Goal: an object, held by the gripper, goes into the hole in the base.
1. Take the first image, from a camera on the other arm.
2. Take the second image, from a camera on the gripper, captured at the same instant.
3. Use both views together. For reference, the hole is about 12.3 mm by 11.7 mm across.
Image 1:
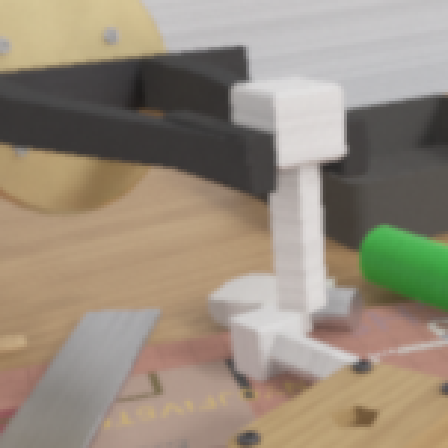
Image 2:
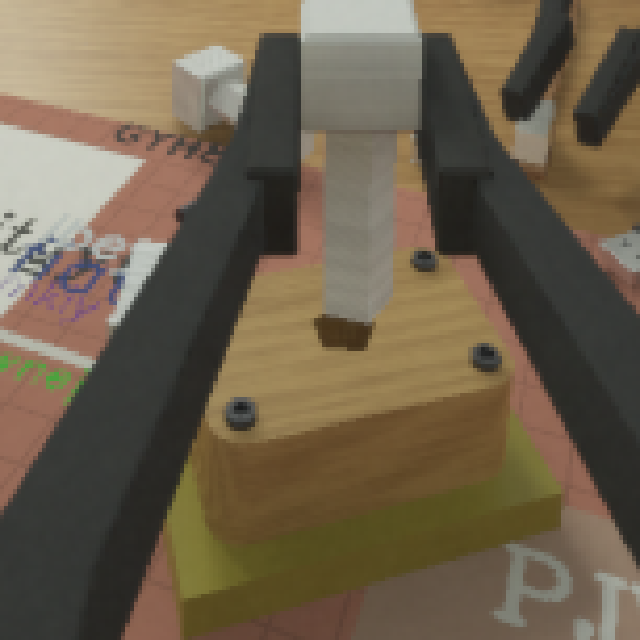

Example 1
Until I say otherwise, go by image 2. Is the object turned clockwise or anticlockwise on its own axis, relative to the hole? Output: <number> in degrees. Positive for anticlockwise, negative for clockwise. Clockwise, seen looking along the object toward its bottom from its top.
-18

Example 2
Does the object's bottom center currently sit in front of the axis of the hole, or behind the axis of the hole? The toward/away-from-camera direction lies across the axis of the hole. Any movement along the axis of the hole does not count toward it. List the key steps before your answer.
Image 2: bottom at x=354, y=296, hole at x=344, y=328
Image 1: bottom at x=300, y=305, hole at x=355, y=417
Let g be the gap along the axis, d the offset away from image 2's camera, and s the offset to the right in image 2
s ≈ 1.5 mm
In image 2 it looks 4.7 mm out along the axis: 0.77 g + 0.64 d = 4.7
In image 1 it looks 27.6 mm out along the axis: 0.89 g - 0.39 d - 0.23 s = 27.6
Solving: g = 22.7 mm, d = -19.9 mm
Final answer: In front

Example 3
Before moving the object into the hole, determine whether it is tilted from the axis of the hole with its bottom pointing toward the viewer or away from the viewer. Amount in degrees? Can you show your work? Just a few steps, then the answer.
Bottom at x=354, y=296
30 mm back along its center line: x=357, y=128
If it were straight, that would be at x=364, y=127
The difference has a component of 1.7 px toward the viewer
At about 3.42 px/mm, that's 1.7 / 3.42 = 0.5 mm
Its top leans asin(0.5 / 30) = 1° that way, so its bottom points away from the viewer
Final answer: 1° away
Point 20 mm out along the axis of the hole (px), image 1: x=349, y=339
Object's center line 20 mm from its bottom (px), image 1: x=294, y=222
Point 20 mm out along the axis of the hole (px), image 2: x=349, y=232
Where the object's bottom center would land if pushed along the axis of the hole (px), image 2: x=347, y=417
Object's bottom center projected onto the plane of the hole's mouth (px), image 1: x=307, y=390
